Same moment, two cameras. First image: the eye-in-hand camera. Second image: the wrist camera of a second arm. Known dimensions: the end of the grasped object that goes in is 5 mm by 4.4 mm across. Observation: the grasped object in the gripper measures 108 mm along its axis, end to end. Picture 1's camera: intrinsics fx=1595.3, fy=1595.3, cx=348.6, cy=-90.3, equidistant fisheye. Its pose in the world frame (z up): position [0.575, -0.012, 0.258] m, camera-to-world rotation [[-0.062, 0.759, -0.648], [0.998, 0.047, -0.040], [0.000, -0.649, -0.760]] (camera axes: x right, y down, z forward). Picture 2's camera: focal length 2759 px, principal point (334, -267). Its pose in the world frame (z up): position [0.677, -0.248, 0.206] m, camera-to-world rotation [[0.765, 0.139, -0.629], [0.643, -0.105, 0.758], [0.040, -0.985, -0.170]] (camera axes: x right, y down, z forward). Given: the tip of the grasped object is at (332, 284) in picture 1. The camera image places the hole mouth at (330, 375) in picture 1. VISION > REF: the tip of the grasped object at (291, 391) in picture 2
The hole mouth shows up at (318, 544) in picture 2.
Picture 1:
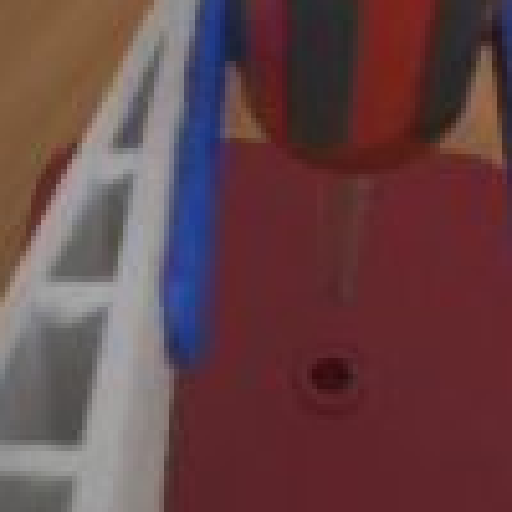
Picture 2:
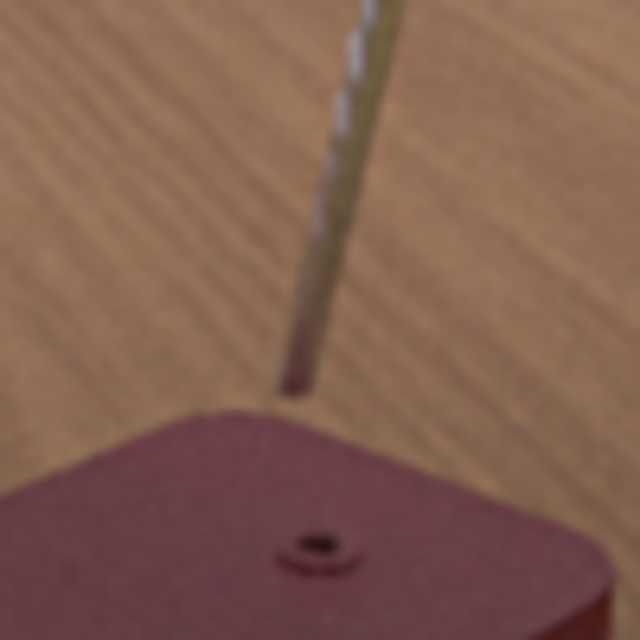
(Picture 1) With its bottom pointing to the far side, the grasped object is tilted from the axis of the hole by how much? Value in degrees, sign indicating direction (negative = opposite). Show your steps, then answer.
Bottom at (332, 284)
50 mm back along its center line: (348, 140)
If it were straight, that would be at (328, 54)
The difference has a component of 80.5 px to the near side
At about 8.48 px/mm, that's 80.5 / 8.48 = 9.5 mm
Its tail end leans asin(9.5 / 50) = 11° that way, so its bottom points to the far side
So: 11

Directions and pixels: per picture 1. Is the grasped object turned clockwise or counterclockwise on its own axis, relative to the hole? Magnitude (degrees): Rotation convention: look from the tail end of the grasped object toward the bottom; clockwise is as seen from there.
Unclear from this view: probably between 26° clockwise and 9° counterclockwise. I'd look again from closer, or from another side.

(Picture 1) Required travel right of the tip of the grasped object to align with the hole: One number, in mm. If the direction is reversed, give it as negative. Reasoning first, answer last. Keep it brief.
Bottom at (332, 284), hole at (330, 375)
Gap along the axis ≈ 17.0 mm
Pushed straight in, it lands at (333, 341)
Its miss has a component of 4.0 px right
Scale that way ≈ 7.49 px/mm
Offset = 4.0 / 7.49 = 0.5 mm
So: -0.5

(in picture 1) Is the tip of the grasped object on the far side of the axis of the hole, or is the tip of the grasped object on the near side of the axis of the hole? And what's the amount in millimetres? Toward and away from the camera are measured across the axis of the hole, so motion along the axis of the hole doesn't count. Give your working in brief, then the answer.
Picture 1: bottom at (332, 284), hole at (330, 375)
Picture 2: bottom at (291, 391), hole at (318, 544)
Let g be the gap along the axis, d the offset away from picture 1's camera, and s the offset to the right in picture 1
s ≈ 0.5 mm
In picture 1 it looks 11.5 mm out along the axis: 0.4 g + 0.91 d = 11.5
In picture 2 it looks 16.7 mm out along the axis: 0.9 g + 0.25 d + 0.36 s = 16.7
Solving: g = 16.9 mm, d = 5.2 mm
So: 5.2 mm to the far side

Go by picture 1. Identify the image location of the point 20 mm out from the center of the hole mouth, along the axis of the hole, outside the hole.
(328, 309)

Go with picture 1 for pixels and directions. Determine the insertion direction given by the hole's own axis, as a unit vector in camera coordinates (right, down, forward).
[0.00, 0.65, 0.76]

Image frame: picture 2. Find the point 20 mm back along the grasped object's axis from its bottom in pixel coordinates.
(328, 234)

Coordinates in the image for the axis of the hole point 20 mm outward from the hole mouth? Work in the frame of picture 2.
(325, 379)

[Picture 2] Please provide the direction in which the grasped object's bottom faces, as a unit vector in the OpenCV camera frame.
[-0.21, 0.95, 0.25]

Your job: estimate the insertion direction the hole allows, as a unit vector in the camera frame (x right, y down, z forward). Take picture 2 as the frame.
[-0.04, 0.98, 0.17]

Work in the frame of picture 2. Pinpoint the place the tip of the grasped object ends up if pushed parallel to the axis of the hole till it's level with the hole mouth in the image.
(285, 529)
